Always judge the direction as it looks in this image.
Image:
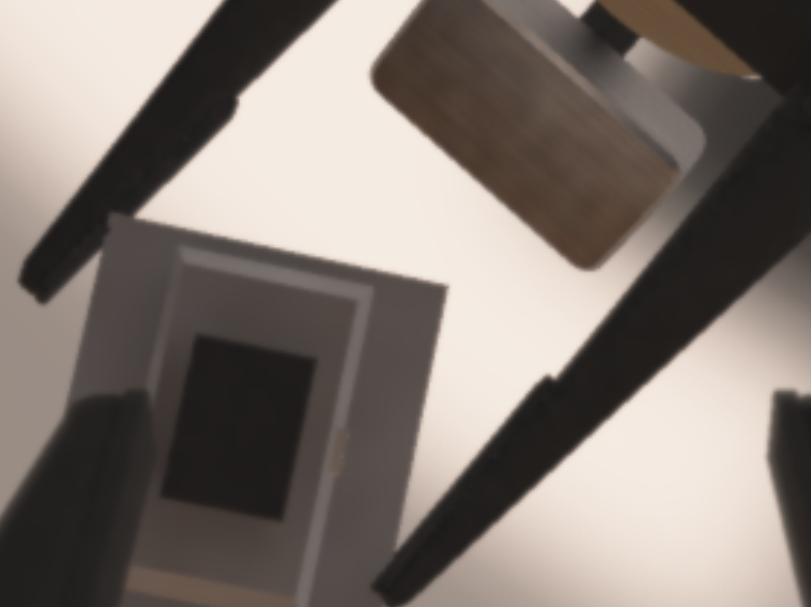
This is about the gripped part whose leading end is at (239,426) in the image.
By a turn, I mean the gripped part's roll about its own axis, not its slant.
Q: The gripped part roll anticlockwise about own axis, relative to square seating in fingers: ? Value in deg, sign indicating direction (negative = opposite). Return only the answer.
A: 30
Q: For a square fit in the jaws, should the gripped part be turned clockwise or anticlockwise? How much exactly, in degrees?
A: Clockwise, 30°
